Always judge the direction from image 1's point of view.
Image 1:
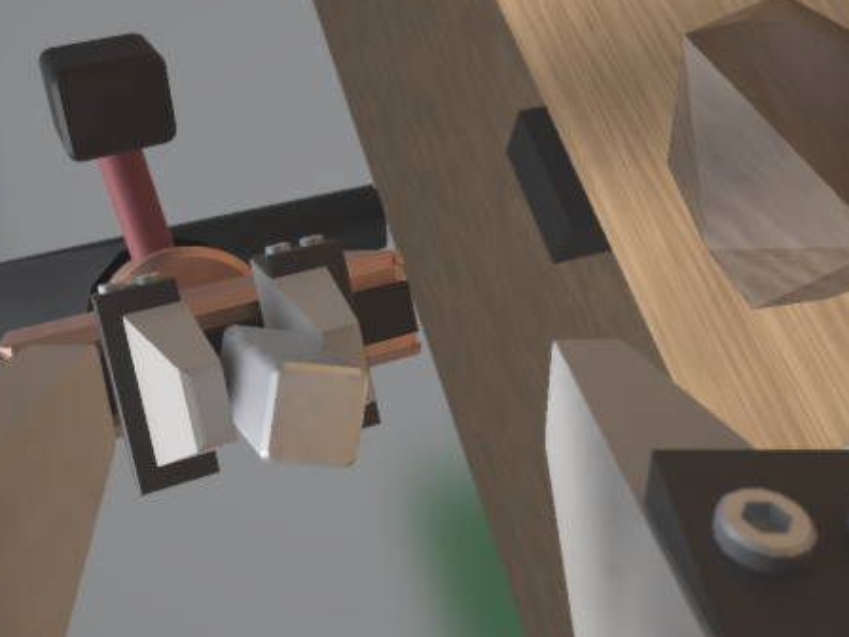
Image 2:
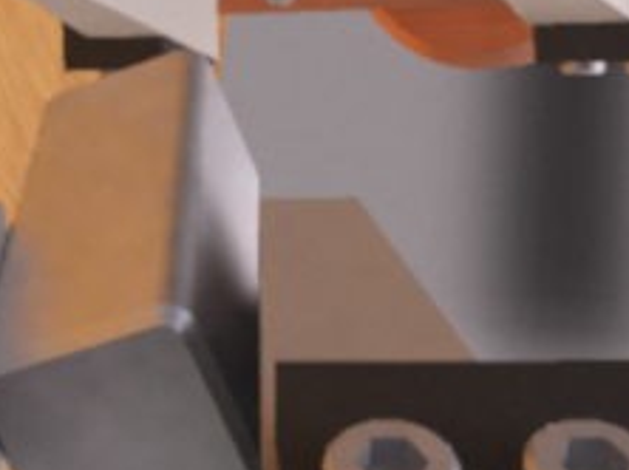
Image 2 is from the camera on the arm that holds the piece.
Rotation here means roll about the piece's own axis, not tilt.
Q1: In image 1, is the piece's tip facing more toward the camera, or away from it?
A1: Toward

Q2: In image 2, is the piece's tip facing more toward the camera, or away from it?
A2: Away

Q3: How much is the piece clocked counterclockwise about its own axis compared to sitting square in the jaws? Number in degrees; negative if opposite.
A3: -20
